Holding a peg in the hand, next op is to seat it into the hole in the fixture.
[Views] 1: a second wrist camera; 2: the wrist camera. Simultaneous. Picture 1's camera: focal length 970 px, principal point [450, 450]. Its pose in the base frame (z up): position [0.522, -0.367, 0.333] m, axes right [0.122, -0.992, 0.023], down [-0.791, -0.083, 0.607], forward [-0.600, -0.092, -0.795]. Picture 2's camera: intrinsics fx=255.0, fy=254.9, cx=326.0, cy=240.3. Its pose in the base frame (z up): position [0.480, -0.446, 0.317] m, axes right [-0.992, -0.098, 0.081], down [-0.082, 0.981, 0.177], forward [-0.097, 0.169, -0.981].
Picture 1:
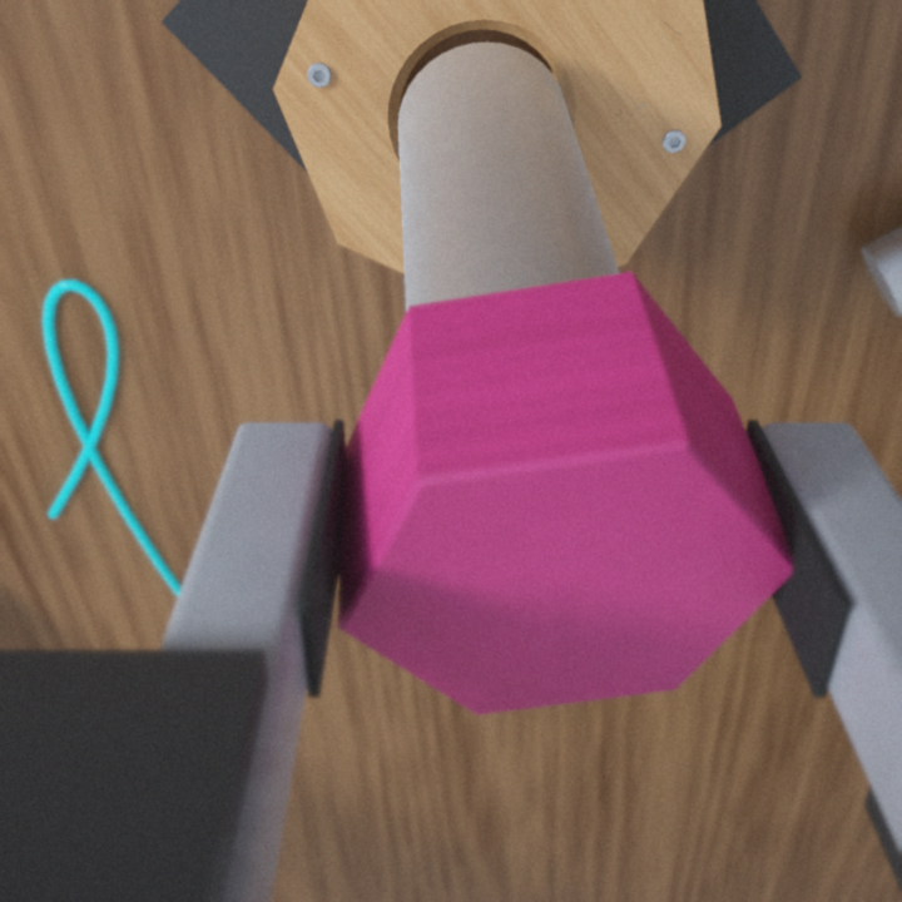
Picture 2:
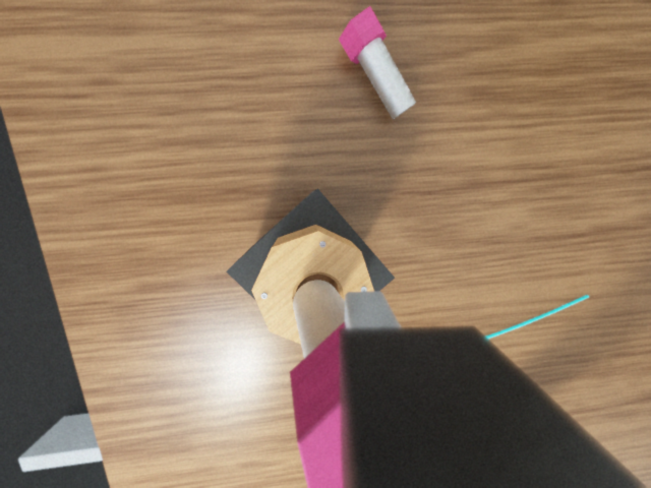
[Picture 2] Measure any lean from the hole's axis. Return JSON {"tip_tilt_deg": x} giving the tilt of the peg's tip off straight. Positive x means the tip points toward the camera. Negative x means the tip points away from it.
{"tip_tilt_deg": -1.5}

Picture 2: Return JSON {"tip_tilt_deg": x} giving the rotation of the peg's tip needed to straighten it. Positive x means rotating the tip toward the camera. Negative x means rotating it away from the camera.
{"tip_tilt_deg": 1.5}

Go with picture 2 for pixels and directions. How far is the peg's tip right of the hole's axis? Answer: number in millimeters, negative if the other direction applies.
-1.5

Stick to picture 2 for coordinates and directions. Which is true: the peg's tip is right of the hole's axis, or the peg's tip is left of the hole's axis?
Left

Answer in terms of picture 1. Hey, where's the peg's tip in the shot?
[482, 127]

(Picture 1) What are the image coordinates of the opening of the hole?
[481, 119]

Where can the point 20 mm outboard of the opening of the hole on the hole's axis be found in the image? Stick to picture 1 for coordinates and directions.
[487, 161]

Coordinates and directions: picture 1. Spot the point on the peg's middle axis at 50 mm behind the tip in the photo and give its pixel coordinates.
[513, 305]

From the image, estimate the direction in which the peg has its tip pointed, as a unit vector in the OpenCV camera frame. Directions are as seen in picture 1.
[-0.06, -0.70, 0.71]

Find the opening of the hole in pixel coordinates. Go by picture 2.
[318, 296]

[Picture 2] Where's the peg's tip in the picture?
[316, 302]

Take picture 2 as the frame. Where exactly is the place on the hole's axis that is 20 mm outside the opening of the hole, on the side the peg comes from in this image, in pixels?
[319, 310]

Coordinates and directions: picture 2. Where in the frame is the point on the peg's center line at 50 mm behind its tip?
[336, 346]

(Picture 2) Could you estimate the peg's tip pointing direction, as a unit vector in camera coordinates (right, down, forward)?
[-0.21, -0.13, 0.97]

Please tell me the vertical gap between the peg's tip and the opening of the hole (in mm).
8.0 mm

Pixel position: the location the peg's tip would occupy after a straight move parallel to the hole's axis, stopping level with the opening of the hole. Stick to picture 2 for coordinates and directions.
[315, 297]

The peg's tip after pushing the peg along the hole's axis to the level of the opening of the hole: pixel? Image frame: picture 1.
[480, 111]
